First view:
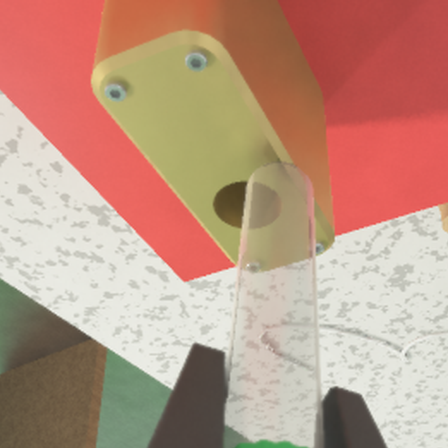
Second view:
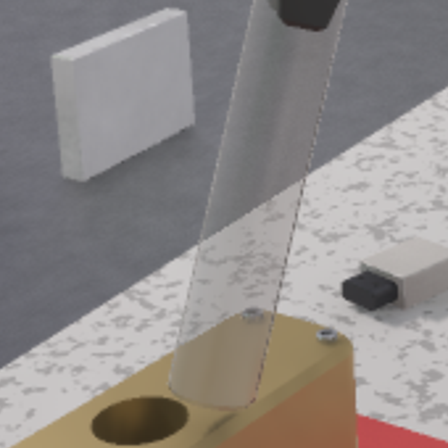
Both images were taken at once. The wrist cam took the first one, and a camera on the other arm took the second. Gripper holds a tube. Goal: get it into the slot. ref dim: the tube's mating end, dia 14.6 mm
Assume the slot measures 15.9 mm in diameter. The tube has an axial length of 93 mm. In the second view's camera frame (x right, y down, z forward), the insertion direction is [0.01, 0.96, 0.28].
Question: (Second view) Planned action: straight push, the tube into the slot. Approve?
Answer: No. Tilt the tube's back end 17° to the left and 9° nearer to the camera, pivoting on its tip. Shift the tube 0.0116 m to the left and 0.0035 m further from the camera. Then slide it straight in.

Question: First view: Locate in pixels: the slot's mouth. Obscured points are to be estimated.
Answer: [247, 206]

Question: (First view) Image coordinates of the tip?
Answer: [280, 191]

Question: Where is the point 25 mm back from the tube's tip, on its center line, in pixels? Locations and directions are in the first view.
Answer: [278, 250]

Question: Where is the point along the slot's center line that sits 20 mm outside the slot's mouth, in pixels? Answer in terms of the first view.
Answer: [248, 273]

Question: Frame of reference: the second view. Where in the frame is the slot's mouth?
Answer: [140, 420]

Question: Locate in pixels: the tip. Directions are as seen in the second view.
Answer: [211, 395]

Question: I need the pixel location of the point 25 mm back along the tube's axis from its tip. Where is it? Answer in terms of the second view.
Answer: [244, 248]

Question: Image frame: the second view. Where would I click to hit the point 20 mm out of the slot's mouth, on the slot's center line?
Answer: [130, 309]

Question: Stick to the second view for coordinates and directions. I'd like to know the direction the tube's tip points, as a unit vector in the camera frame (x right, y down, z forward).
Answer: [-0.23, 0.97, 0.06]

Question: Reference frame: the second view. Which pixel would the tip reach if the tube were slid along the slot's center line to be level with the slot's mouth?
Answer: [212, 421]

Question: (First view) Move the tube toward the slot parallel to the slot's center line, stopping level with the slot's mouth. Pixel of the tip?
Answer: [279, 175]
